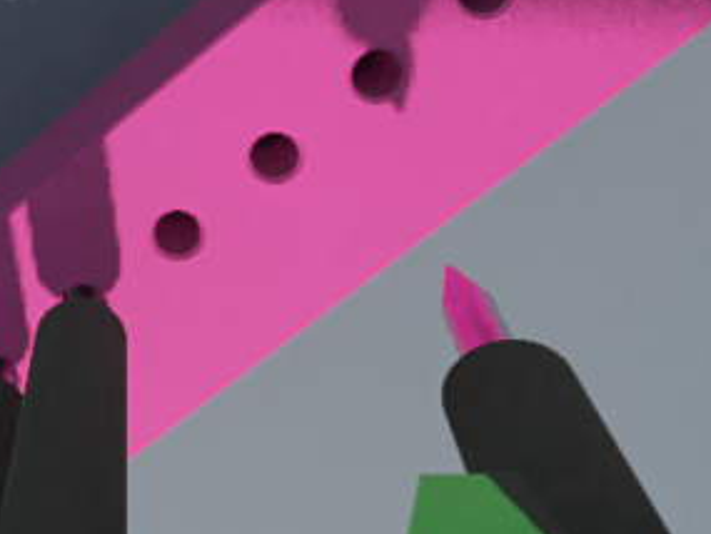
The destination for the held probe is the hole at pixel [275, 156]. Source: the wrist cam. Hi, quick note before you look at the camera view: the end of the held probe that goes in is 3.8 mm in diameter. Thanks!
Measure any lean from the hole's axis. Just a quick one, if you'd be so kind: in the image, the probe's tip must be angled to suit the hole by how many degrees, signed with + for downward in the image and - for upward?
+6°
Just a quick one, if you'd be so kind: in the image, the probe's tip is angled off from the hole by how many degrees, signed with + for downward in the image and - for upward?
-6°
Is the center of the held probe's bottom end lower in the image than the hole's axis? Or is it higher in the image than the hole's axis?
Lower
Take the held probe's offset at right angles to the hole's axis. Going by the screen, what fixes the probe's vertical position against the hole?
Bring it higher
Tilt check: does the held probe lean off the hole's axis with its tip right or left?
Right
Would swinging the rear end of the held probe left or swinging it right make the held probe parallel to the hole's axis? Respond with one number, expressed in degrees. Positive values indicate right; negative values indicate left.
4
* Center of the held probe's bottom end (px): (448, 267)
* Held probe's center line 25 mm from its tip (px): (567, 518)
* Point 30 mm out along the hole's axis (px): (353, 318)
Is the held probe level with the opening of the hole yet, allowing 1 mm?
No
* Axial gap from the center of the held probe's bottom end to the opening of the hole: 12 mm
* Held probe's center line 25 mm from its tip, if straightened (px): (609, 475)
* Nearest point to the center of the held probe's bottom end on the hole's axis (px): (299, 206)
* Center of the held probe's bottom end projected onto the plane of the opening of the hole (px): (403, 209)
